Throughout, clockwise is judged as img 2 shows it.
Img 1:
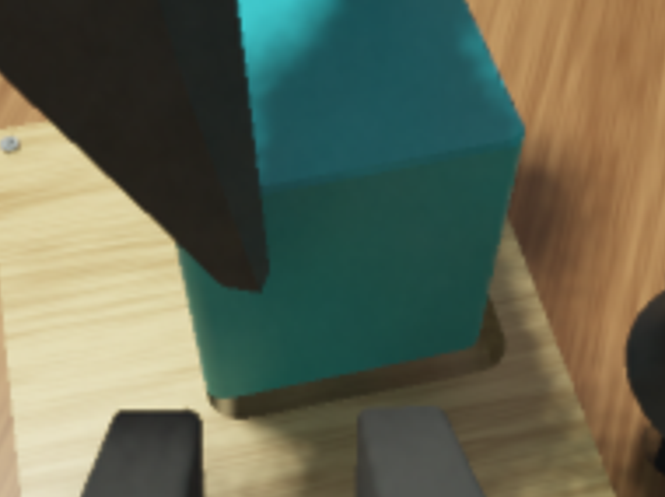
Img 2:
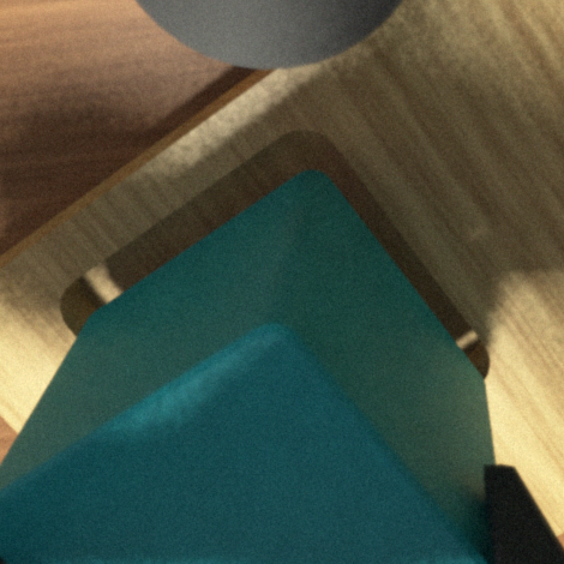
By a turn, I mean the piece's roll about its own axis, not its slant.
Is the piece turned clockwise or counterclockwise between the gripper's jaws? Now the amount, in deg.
counterclockwise, 31°
